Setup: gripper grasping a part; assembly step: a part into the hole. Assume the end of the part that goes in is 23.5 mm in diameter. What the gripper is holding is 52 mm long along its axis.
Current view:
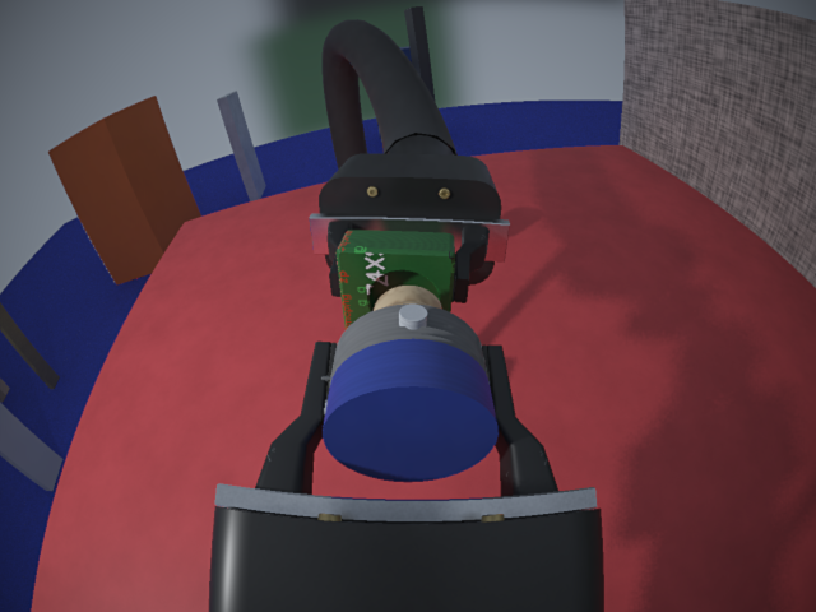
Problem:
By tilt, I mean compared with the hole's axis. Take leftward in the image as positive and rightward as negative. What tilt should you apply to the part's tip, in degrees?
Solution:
-6°

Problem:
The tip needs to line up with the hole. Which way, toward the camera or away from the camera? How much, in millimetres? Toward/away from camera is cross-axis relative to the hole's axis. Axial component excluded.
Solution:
Away, 2.9 mm

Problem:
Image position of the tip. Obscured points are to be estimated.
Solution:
[408, 312]

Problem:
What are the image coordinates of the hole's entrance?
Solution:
[404, 302]

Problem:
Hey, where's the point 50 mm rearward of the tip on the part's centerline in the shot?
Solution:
[410, 437]

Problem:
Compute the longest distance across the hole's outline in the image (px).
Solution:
71 px

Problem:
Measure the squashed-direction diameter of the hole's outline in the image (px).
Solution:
57 px

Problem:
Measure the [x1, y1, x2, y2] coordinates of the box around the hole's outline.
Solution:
[369, 271, 439, 329]

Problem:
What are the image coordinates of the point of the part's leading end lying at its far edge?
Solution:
[404, 336]

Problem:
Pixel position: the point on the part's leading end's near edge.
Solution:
[412, 285]

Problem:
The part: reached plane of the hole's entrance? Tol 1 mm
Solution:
No

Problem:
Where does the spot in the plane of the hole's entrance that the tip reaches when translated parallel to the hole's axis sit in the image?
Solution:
[410, 296]

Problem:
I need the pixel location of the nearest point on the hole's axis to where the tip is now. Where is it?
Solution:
[401, 318]

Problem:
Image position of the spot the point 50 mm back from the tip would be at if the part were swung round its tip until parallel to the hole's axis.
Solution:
[390, 434]
